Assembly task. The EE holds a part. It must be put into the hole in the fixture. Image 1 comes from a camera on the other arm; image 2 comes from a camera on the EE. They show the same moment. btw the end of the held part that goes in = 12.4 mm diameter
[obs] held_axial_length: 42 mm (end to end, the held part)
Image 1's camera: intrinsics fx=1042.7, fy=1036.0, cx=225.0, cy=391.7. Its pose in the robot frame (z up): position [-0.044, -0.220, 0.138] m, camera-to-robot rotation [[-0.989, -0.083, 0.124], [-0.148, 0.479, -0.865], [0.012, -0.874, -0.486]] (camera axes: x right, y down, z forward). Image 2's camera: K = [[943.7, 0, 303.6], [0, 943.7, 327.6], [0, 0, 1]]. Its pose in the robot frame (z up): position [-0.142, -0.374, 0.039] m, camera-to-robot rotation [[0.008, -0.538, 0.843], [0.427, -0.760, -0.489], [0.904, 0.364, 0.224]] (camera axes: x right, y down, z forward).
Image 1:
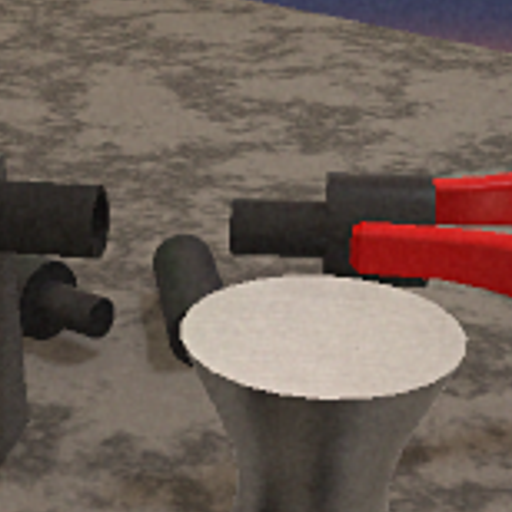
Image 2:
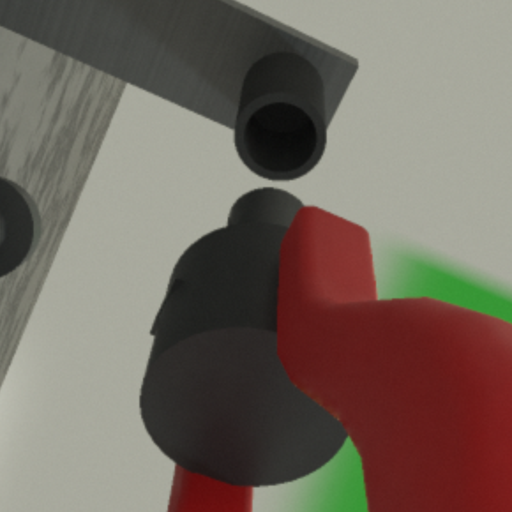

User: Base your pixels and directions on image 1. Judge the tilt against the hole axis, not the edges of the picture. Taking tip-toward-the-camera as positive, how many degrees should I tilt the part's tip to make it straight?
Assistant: -5 degrees
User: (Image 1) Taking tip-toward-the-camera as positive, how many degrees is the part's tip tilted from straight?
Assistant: 5 degrees
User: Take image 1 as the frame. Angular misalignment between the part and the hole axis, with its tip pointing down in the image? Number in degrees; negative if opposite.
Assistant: 2
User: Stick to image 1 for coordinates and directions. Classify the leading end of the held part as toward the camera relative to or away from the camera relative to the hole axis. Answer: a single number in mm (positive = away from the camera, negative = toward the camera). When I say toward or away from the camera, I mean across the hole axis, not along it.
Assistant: 2.5
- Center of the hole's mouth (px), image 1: (100,222)
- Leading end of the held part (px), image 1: (231,226)
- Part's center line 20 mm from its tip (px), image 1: (324,229)
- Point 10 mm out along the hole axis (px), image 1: (144,226)
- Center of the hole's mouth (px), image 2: (280,138)
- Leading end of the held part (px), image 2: (269,222)
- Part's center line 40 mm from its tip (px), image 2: (247,400)
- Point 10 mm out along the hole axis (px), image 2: (279,159)
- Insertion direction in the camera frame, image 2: [0.00, -0.52, 0.85]
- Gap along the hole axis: 28.6 mm
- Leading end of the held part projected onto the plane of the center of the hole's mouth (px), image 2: (274,152)
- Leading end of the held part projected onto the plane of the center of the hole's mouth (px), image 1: (103,217)
